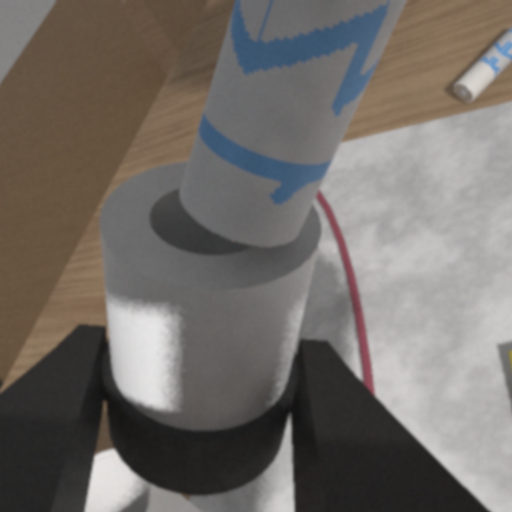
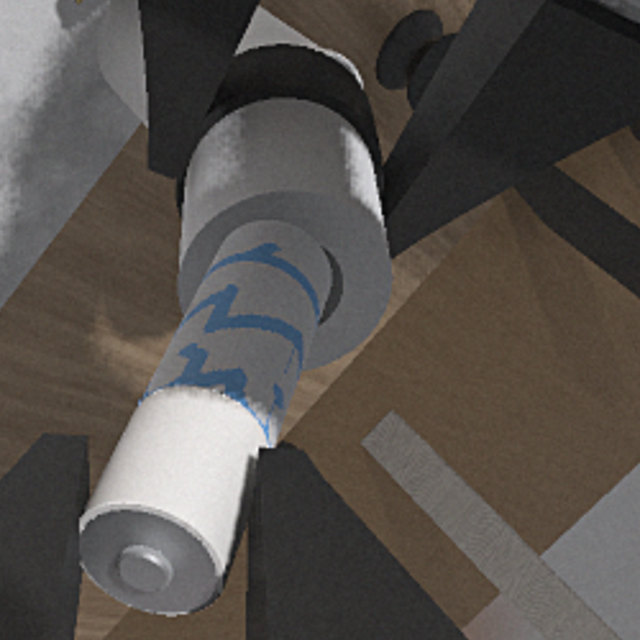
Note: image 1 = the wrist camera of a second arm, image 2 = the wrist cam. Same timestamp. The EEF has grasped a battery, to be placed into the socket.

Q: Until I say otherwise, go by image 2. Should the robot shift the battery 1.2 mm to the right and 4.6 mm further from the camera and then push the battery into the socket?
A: No. Tilt the battery's rear end 14.2 degrees to the right and 2.4 degrees further from the camera, pivoting on its tip. Then make that move, and push it straight in.
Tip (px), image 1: (239, 211)
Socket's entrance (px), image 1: (210, 217)
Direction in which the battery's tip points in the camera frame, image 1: [-0.25, 0.70, 0.67]
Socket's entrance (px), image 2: (284, 288)
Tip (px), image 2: (273, 272)
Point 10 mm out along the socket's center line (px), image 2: (286, 335)
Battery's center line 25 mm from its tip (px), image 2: (220, 395)
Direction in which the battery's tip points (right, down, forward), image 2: [0.30, -0.67, 0.68]
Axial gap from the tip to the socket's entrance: 3.3 mm
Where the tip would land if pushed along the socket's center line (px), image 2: (272, 257)
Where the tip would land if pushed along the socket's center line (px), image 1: (236, 235)
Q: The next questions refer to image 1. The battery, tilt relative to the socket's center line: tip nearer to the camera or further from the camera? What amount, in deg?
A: 5.3 degrees nearer
